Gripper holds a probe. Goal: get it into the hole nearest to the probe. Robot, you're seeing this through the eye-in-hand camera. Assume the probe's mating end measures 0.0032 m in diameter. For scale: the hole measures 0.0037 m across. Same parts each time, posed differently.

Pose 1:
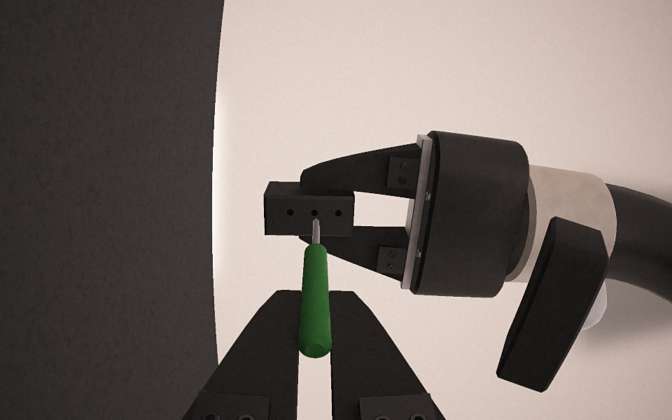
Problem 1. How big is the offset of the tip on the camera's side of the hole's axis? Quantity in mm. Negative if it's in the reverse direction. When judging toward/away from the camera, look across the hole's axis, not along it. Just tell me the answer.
0

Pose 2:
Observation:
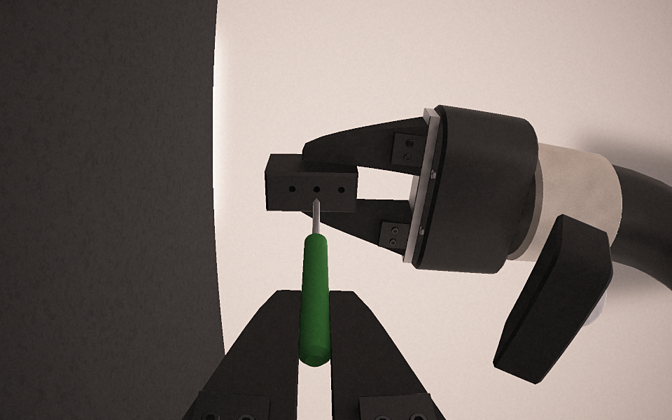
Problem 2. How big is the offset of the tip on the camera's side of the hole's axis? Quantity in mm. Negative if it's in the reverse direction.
0
